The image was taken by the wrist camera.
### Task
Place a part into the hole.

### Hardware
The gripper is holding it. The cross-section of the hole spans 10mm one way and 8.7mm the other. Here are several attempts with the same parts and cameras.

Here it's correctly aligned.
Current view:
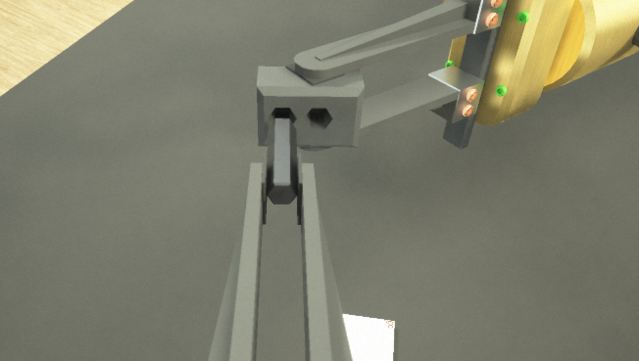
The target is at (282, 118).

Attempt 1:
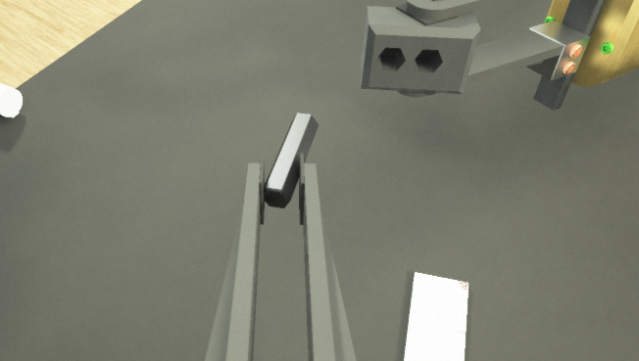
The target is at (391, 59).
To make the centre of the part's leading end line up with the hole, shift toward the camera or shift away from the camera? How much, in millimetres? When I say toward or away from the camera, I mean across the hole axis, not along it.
toward, 11 mm
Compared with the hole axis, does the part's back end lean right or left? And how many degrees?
left, 12°
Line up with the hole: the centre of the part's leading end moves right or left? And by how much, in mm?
right, 29 mm
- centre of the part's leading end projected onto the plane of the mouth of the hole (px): (308, 90)
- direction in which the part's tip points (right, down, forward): [0.27, -0.70, 0.65]

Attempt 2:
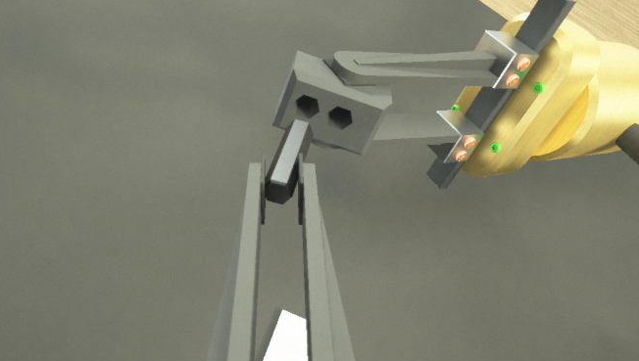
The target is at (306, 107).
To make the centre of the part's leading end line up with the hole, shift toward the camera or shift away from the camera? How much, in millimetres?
toward, 3 mm
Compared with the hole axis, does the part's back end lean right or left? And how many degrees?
left, 7°
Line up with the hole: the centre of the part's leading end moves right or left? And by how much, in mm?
right, 1 mm
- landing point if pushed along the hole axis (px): (302, 113)
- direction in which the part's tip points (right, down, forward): [0.21, -0.59, 0.78]
